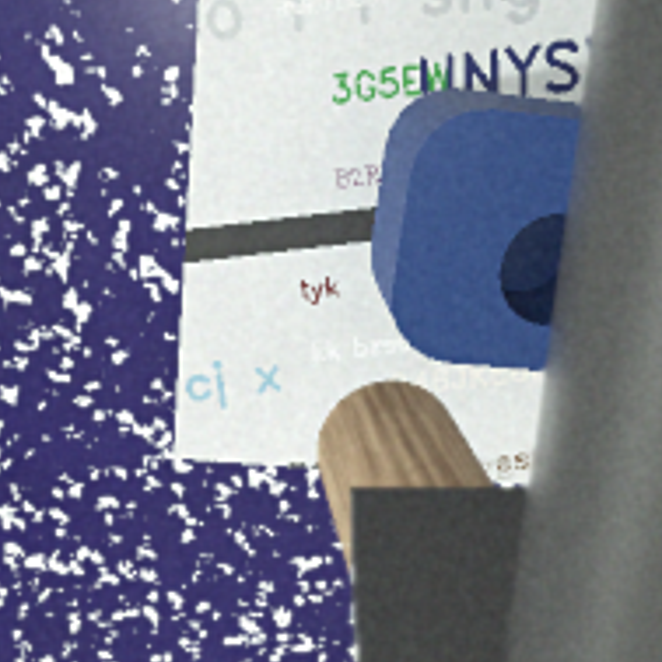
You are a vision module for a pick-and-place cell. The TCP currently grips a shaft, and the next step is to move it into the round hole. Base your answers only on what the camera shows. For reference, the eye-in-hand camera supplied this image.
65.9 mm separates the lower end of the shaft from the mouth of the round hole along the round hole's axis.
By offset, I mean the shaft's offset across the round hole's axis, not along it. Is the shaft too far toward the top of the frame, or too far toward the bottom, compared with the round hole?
Too far toward the bottom

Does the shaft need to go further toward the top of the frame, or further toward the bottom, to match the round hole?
Further toward the top

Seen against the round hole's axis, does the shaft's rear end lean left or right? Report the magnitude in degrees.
2° right
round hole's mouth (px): (554, 270)
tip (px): (386, 448)
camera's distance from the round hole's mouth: 19.8 cm
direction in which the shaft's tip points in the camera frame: [-0.12, -0.50, 0.86]
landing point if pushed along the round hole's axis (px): (335, 296)
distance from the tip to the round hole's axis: 38 mm
